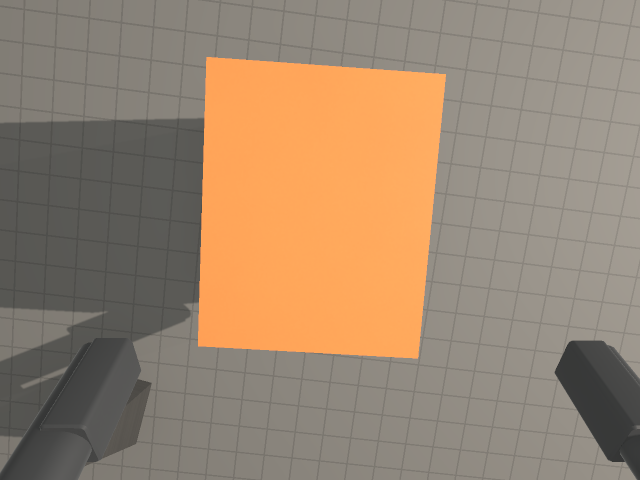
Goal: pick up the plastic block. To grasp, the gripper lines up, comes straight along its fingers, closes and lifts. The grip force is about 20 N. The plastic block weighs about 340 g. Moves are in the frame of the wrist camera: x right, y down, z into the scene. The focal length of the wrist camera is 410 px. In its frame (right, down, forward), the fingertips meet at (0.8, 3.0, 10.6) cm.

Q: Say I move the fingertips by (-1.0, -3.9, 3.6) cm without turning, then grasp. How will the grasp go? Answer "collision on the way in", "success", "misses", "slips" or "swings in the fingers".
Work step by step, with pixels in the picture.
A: Open fingertips: (156, 210) and (472, 213)
Their height above the table: 5.0 cm
Way in: clear.
The fingers overlap it by 4.1 cm from their tips.
Width at the pads: 6.0 cm
Once gripped, the pads press on it head-on.
Weight: about 340 g
Center of mass: (316, 207)
The pads can hold that.
Answer: success

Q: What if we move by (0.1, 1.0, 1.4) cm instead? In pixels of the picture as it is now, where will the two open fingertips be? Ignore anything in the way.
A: (162, 375) and (536, 376)

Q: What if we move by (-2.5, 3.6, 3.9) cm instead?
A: (116, 427) and (425, 427)

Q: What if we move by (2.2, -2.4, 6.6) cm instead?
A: (261, 253) and (520, 255)

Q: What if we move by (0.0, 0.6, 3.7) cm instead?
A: (184, 342) and (498, 344)

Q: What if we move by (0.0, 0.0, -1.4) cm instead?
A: (110, 372) and (595, 374)

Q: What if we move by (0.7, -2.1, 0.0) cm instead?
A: (166, 272) and (588, 276)
